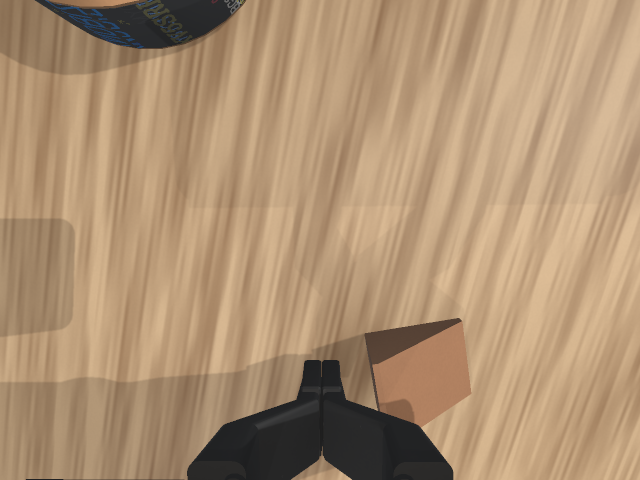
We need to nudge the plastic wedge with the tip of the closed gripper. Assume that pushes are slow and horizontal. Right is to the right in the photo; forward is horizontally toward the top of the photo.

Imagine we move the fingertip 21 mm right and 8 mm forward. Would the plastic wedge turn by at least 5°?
Yes.

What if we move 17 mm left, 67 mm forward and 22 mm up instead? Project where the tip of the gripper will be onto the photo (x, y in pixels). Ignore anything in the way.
(258, 205)
